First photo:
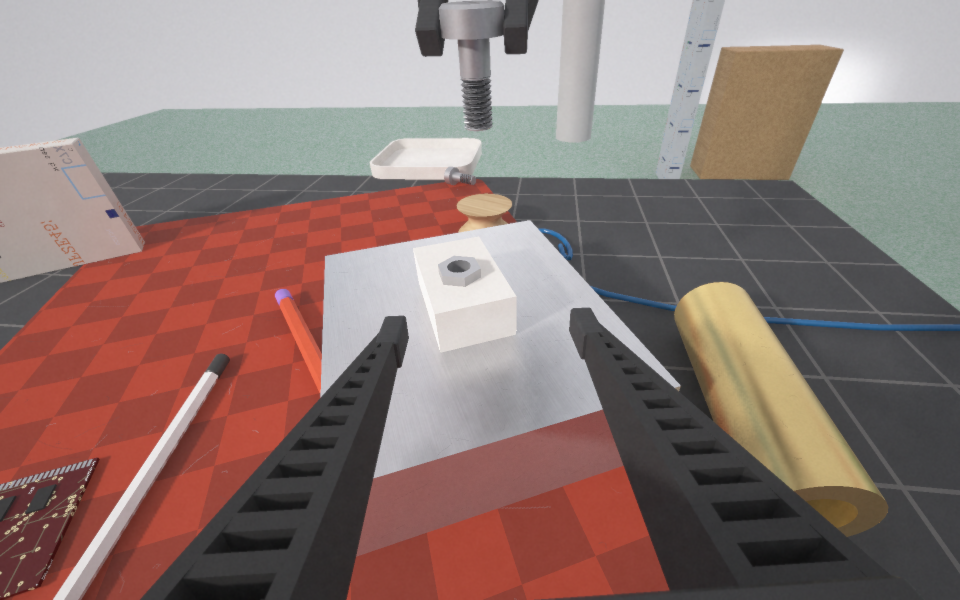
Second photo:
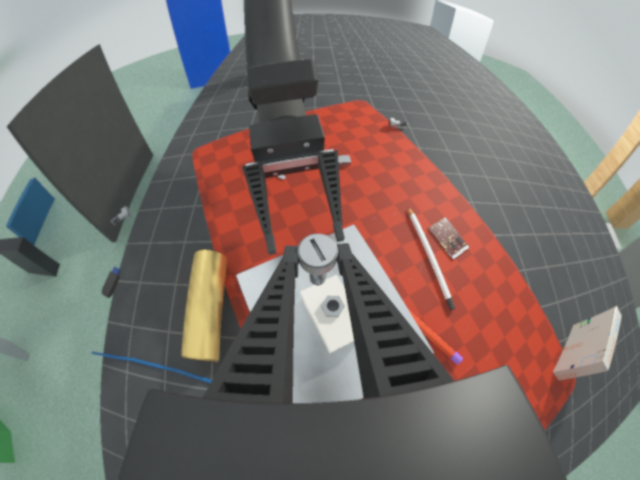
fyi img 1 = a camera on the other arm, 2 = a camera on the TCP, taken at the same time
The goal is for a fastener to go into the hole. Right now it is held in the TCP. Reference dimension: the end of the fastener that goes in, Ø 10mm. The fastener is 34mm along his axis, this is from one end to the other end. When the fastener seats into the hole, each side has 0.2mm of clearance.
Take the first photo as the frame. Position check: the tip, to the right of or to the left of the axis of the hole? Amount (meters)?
Right, 0.0115 m

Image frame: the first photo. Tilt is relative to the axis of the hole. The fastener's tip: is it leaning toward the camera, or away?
away

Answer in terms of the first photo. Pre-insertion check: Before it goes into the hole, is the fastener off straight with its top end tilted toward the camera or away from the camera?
Its top end is tilted 2° toward the camera.

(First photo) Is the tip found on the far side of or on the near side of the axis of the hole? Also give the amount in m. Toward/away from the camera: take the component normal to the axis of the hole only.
Near side, 0.0041 m

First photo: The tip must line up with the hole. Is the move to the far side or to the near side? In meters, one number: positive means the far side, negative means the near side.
0.0041

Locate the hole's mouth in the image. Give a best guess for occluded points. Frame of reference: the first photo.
[458, 266]

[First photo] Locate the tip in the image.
[478, 127]

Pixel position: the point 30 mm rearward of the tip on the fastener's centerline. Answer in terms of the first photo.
[472, 19]

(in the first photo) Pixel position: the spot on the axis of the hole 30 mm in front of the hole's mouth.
[452, 200]

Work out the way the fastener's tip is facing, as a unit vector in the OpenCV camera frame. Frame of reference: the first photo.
[0.04, 0.77, 0.64]

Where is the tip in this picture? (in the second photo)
[317, 278]

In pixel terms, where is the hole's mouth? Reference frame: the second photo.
[333, 305]

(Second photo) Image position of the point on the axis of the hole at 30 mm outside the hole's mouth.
[335, 294]

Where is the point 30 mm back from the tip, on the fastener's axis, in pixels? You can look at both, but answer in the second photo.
[317, 253]

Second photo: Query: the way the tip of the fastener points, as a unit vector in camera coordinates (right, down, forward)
[-0.01, 0.53, 0.85]

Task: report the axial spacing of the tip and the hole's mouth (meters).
0.0572 m

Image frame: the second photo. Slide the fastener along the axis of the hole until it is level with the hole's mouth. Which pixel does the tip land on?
[317, 303]

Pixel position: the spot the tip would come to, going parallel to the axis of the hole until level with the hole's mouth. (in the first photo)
[485, 269]
